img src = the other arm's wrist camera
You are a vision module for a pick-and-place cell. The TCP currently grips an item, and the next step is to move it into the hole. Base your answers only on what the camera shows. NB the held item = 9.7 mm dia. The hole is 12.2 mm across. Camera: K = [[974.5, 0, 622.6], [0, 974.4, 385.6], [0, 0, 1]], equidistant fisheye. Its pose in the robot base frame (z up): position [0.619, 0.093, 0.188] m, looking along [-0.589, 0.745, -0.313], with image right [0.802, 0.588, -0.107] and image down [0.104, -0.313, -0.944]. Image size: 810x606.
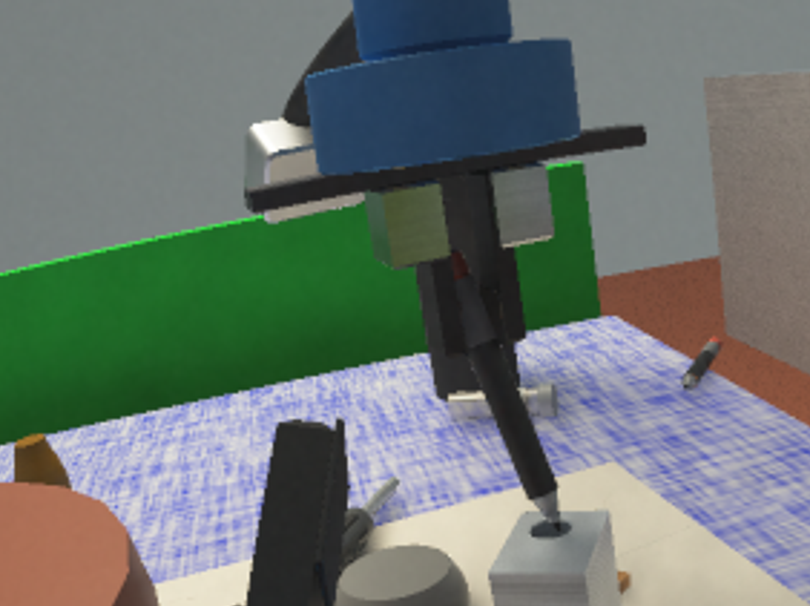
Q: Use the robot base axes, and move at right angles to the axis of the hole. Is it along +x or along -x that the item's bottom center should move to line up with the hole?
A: -x

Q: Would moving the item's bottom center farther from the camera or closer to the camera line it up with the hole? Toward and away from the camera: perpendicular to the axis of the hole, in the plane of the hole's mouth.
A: Farther

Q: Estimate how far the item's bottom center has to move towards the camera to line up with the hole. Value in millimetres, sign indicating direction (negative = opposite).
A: -6.2

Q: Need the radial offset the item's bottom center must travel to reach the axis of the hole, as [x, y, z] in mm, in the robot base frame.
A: [-6.1, 2.8, 0.0]

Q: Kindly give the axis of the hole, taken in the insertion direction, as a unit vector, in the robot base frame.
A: [0.00, 0.00, -1.00]

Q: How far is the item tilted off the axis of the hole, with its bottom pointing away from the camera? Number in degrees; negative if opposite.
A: -15

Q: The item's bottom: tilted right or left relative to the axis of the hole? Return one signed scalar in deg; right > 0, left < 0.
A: 14

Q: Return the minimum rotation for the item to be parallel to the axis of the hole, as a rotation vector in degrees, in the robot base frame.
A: [1, 21, 0]

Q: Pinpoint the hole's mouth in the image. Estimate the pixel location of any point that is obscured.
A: [550, 528]

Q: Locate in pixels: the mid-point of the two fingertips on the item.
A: [477, 345]

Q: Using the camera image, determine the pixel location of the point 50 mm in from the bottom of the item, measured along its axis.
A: [492, 370]

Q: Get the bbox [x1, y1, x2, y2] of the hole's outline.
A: [530, 519, 571, 538]

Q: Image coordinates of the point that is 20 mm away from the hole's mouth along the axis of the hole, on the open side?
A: [541, 466]

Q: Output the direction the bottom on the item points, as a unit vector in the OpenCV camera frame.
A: [0.37, 0.92, 0.07]

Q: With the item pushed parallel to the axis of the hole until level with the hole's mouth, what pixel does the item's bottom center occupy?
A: [560, 536]
